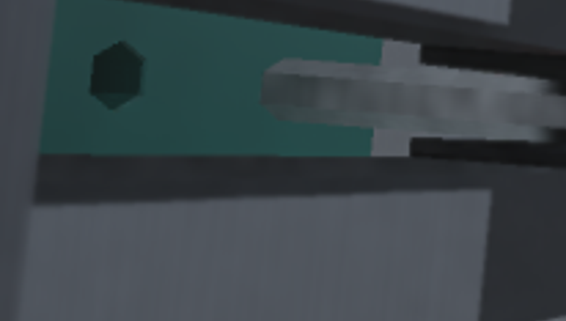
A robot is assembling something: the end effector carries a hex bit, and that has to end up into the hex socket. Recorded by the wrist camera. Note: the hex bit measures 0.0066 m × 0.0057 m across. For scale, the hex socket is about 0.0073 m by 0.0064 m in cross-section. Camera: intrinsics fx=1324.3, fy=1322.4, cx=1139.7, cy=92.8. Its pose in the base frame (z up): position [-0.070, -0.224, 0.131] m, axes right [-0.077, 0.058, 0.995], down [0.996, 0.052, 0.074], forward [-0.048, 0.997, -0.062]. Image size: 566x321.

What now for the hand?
It's lined up and straight, so push it straight in.

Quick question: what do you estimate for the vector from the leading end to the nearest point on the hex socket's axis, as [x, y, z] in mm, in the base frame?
[0.0, -0.1, 0.0]

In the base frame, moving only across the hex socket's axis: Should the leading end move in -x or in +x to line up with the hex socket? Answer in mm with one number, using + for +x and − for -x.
0

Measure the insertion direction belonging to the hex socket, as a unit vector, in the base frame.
[0.00, 0.00, -1.00]

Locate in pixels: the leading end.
[277, 88]

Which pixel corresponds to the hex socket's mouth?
[119, 76]

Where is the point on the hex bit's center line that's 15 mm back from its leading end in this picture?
[414, 99]

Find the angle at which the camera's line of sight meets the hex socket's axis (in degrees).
48.9

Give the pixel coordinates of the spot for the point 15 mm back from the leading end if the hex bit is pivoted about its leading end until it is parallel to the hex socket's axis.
[414, 99]

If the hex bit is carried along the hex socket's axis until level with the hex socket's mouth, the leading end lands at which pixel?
[119, 76]
